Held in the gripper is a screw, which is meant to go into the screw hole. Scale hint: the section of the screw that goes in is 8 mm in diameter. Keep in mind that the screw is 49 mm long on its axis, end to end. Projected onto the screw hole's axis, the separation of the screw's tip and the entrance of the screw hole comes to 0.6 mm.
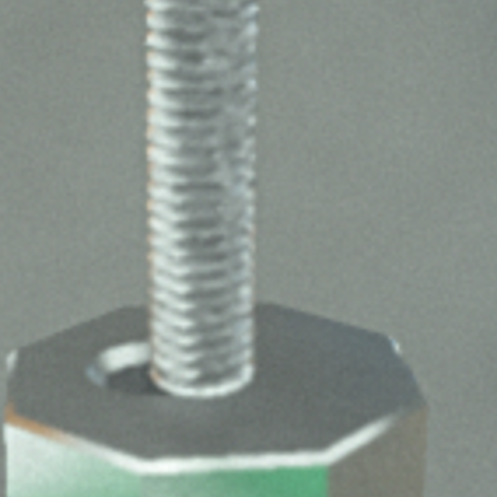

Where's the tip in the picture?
(201,373)

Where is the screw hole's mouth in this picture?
(156,368)

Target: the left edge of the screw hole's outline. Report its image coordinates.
(102,368)

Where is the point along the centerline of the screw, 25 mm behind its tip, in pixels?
(201,64)

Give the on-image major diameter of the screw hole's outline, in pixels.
109 px

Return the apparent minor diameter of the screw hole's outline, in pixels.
42 px

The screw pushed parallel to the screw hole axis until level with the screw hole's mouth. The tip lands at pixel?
(201,380)

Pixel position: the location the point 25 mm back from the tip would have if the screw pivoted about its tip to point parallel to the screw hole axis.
(203,51)

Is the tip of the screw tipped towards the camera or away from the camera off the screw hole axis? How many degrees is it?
Away, 7°

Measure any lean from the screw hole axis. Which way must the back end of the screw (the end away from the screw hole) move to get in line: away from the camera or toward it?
Away from the camera

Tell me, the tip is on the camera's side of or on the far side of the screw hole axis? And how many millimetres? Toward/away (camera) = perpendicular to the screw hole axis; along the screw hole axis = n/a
Camera's side, 2.5 mm
